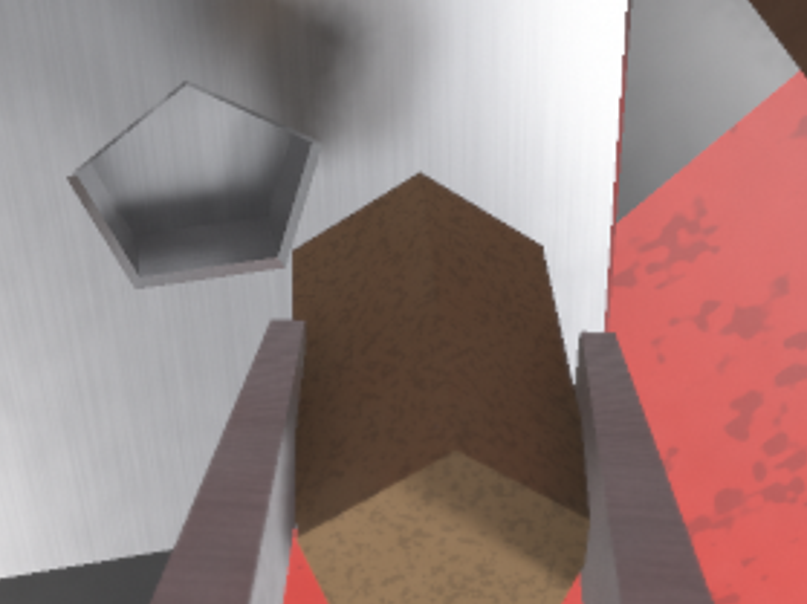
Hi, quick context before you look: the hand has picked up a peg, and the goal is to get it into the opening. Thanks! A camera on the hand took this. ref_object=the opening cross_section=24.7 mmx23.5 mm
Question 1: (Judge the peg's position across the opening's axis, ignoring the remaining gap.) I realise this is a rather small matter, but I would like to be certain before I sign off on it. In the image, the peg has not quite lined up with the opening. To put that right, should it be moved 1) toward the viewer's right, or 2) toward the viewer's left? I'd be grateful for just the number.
2

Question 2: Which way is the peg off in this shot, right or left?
It's off to the right.

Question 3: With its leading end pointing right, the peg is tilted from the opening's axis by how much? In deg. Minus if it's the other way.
7.7

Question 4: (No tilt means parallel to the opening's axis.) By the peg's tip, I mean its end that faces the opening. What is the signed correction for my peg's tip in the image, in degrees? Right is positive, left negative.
-7.7°

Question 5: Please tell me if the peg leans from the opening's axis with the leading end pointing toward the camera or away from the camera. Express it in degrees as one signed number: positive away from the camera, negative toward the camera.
2.6

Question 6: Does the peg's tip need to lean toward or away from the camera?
It needs to lean toward the camera.

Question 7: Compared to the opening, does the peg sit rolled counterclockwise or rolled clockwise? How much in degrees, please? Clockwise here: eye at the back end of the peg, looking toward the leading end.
clockwise, 2.7°

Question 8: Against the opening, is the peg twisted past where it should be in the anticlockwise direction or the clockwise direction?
clockwise

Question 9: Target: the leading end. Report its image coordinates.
[416, 281]

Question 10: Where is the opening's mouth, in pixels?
[200, 194]

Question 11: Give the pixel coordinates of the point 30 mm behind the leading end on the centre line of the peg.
[441, 495]

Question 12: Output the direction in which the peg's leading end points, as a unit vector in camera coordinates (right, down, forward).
[-0.07, -0.61, 0.79]

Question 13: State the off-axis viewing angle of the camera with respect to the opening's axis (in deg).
35.1°

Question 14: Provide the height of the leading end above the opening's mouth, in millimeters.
19.7 mm

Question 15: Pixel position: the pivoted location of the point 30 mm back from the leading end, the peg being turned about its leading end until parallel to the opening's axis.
[490, 495]

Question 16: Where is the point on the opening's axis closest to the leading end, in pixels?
[222, 309]

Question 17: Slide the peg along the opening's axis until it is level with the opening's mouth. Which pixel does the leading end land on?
[378, 169]
